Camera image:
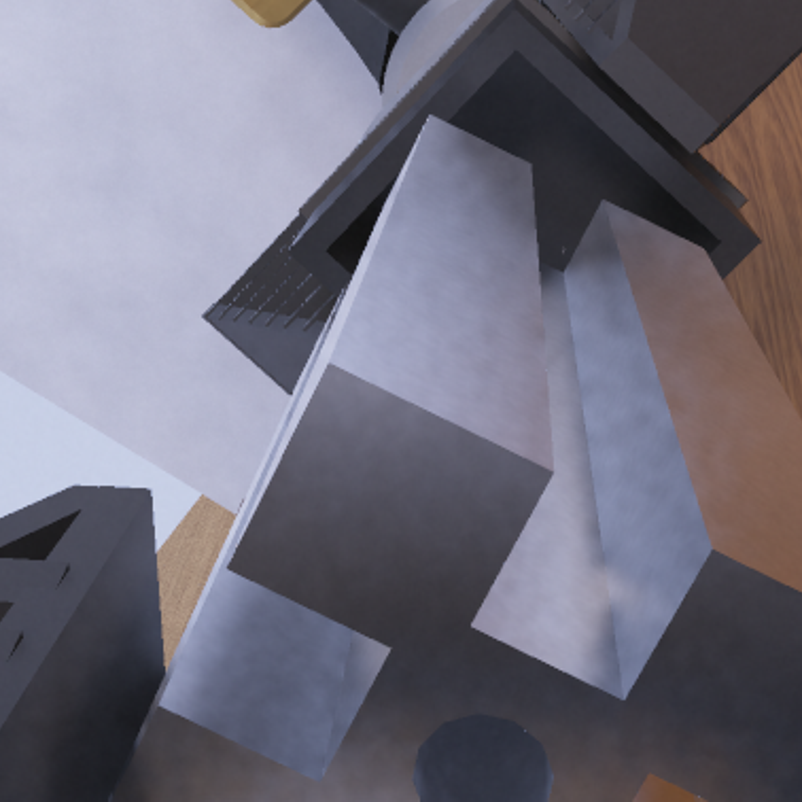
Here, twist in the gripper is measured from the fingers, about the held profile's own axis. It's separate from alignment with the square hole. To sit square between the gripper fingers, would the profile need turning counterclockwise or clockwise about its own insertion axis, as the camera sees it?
Counterclockwise

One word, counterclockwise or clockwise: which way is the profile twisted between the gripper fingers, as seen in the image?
clockwise

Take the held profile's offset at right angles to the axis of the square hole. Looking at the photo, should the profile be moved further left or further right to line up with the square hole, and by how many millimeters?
Further right, 2.3 mm

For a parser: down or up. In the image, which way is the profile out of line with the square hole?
down

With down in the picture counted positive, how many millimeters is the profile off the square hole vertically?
2.7 mm

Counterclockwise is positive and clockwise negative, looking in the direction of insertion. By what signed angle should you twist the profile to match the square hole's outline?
-17°
